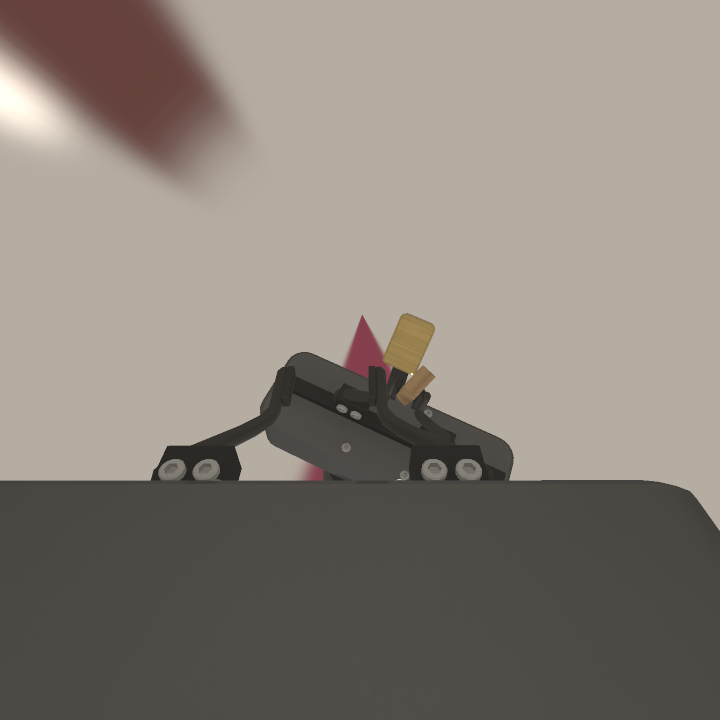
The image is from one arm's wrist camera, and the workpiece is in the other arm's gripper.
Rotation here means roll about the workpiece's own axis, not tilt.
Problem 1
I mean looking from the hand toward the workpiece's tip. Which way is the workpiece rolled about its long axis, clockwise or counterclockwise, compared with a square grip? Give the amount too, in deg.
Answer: Counterclockwise, 19 deg
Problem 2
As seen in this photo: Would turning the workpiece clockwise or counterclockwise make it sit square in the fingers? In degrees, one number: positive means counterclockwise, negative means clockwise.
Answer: 19
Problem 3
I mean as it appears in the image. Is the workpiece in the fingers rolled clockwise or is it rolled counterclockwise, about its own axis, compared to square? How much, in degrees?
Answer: Clockwise, 19 deg
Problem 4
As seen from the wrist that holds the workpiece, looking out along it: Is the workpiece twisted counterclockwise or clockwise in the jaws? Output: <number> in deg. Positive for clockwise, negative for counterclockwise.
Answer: -19
